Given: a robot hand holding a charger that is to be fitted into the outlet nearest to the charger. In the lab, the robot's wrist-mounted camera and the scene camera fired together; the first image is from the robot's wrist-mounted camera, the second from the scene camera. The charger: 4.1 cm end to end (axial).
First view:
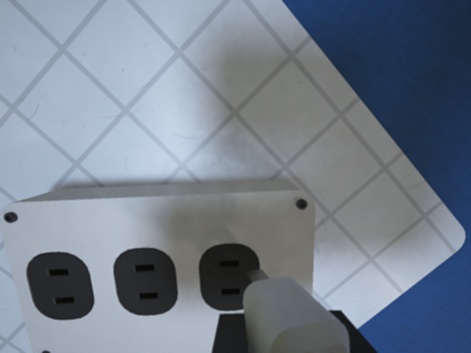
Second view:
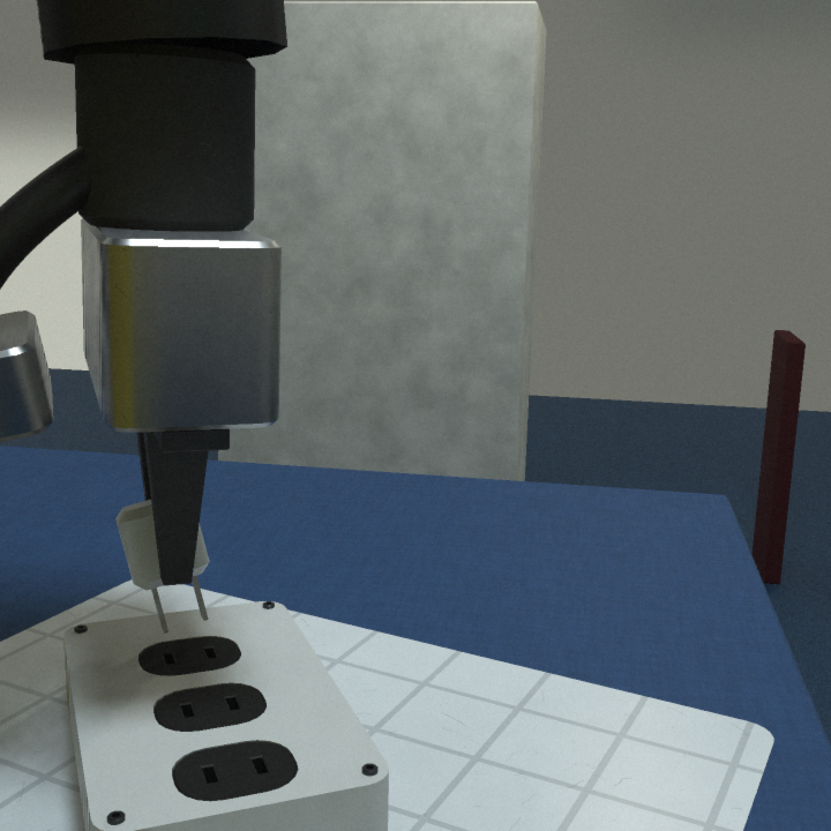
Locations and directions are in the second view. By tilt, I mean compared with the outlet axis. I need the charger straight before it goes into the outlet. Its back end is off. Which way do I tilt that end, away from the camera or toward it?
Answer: Toward the camera.
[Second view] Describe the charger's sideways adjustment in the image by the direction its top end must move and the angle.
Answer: Right, 13°
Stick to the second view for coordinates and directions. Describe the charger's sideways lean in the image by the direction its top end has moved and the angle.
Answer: Left, 13°
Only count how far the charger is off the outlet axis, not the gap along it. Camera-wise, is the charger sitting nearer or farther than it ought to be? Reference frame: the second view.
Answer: farther
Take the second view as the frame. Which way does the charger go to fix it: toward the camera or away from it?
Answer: Toward the camera, 9.2 mm.
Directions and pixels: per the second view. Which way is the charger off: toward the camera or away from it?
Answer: Away from the camera, 9.2 mm.
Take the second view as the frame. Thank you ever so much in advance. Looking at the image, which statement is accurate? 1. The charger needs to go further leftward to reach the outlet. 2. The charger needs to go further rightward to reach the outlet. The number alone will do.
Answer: 2
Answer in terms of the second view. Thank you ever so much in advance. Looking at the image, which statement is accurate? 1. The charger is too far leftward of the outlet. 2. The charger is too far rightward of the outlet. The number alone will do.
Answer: 1
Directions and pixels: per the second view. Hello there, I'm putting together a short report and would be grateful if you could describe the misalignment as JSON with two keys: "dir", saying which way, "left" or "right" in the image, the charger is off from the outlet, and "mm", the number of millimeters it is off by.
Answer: {"dir": "left", "mm": 1.2}
